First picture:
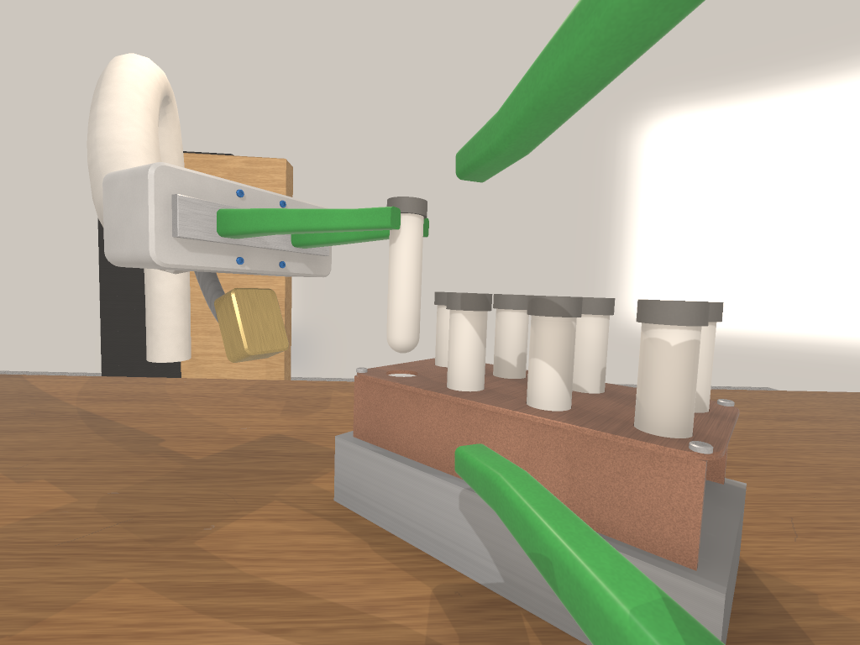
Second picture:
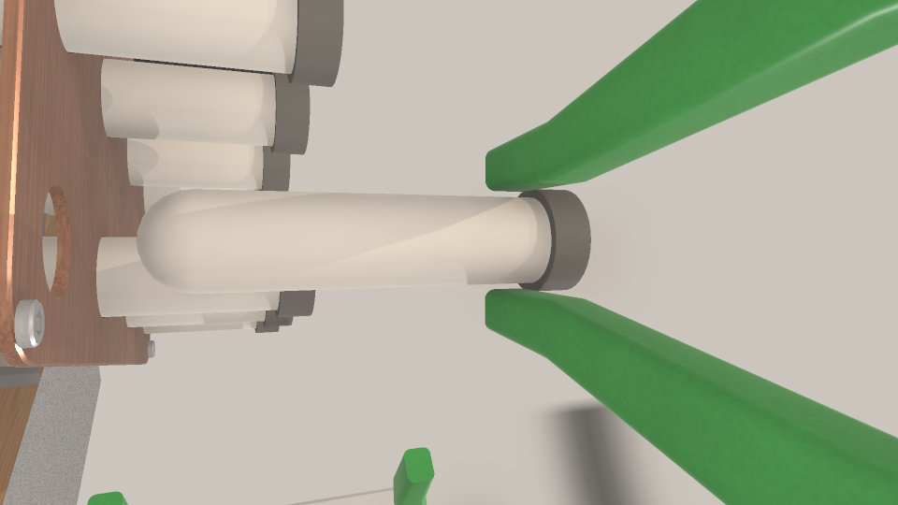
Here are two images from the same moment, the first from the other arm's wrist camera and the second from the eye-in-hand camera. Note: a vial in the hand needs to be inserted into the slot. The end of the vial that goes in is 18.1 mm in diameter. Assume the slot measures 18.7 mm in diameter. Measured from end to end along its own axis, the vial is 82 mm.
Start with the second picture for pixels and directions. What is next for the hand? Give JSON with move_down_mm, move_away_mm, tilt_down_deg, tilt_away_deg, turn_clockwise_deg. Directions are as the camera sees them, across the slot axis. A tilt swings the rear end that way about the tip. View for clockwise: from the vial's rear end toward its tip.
{"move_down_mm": 0.0, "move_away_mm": 0.2, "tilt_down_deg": 0, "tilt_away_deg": 0, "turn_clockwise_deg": 0}
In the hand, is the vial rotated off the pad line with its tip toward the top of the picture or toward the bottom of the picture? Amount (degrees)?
0 deg
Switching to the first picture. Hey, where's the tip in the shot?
(402, 352)
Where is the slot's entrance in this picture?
(402, 373)
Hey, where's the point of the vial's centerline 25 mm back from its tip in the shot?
(404, 307)
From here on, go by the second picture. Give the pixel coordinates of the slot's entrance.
(57, 241)
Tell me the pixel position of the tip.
(138, 241)
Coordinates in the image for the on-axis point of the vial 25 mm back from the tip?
(291, 241)
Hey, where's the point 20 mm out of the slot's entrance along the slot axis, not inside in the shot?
(193, 241)
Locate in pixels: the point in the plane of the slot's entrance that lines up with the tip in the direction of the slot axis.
(57, 241)
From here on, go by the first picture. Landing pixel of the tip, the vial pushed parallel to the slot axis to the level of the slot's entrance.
(401, 373)
